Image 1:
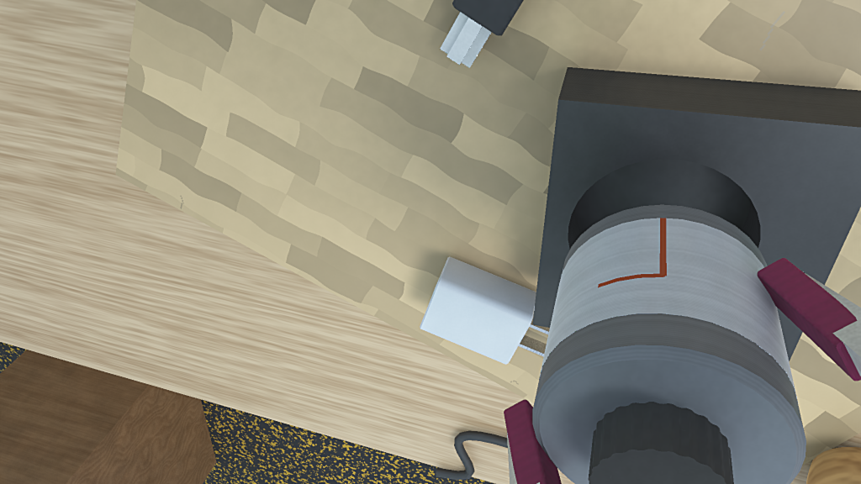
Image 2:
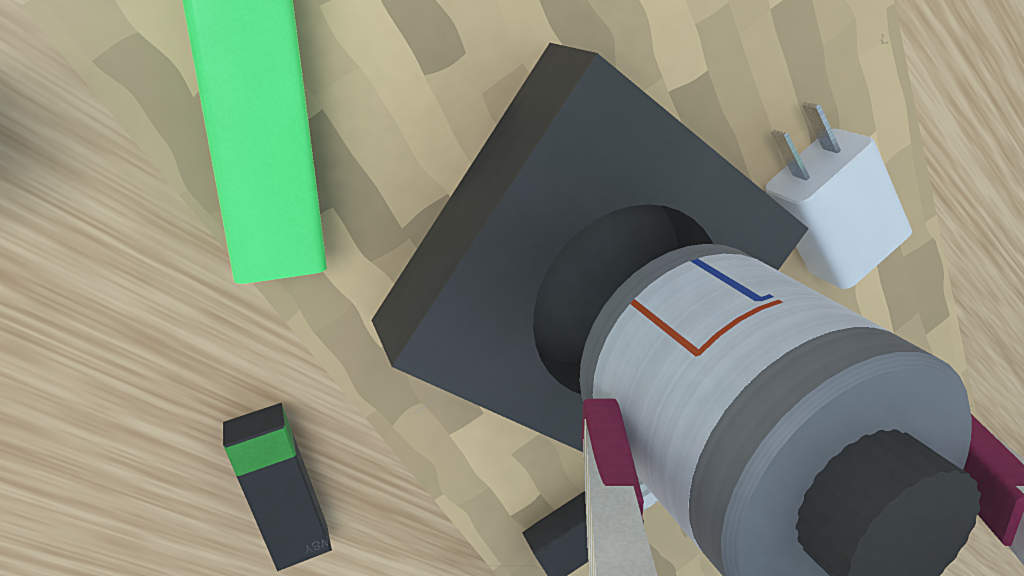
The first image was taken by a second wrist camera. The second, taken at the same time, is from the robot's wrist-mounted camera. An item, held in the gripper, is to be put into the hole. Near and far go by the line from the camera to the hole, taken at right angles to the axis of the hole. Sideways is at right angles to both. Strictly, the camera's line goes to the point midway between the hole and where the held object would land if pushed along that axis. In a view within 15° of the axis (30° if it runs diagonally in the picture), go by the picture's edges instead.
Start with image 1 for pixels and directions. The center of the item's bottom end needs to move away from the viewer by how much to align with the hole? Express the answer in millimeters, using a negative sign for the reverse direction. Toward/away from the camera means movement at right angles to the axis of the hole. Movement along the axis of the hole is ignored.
1
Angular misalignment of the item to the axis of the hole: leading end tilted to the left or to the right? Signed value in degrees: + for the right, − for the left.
1
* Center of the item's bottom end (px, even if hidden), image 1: (660, 283)
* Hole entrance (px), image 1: (659, 239)
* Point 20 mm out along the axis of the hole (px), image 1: (660, 277)
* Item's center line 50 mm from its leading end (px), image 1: (659, 417)
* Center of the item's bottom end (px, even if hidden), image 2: (678, 348)
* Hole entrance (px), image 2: (630, 306)
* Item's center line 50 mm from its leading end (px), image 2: (826, 468)
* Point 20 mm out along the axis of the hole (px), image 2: (669, 337)
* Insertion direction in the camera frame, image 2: [-0.34, -0.37, 0.86]
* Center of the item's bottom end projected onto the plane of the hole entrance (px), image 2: (630, 309)
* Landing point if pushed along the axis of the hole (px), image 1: (658, 237)
